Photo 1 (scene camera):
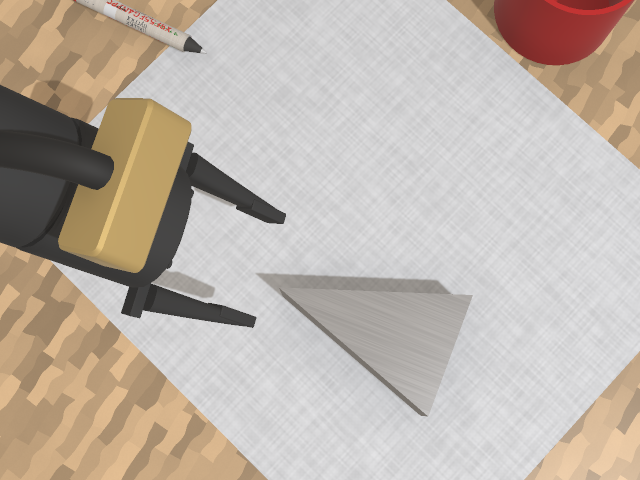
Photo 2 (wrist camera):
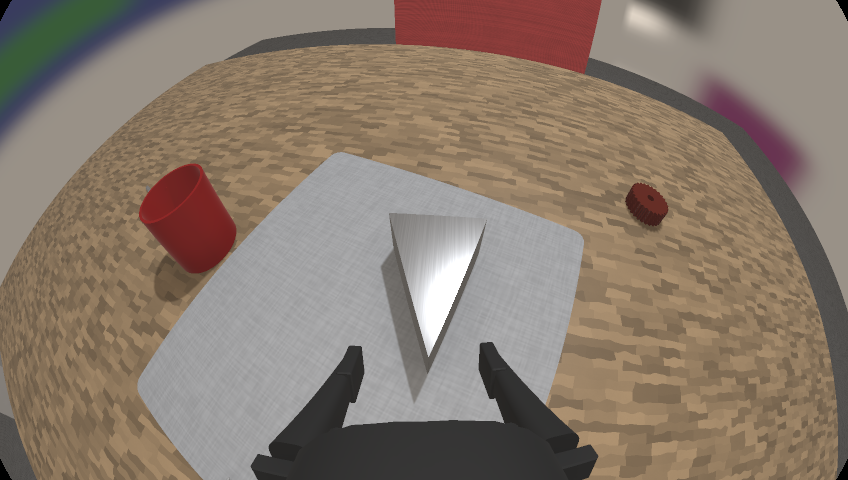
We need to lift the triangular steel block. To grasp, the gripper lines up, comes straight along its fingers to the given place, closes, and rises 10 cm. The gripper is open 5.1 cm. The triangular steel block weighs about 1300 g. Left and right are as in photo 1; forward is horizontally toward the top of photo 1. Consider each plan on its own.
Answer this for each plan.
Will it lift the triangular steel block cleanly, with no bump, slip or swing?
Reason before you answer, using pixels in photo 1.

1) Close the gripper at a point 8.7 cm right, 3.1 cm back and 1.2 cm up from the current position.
Open fingertips: [417, 373] and [442, 277]
Their height above the table: 8.4 cm
Way in: clear.
Between the pads: nothing. They close 5.2 cm to the side of it.
Answer: No

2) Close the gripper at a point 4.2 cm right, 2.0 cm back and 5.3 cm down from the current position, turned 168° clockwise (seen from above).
Open fingertips: [337, 360] and [341, 273]
Their height above the table: 1.9 cm
Way in: a finger hits the triangular steel block at [397, 370].
Answer: No
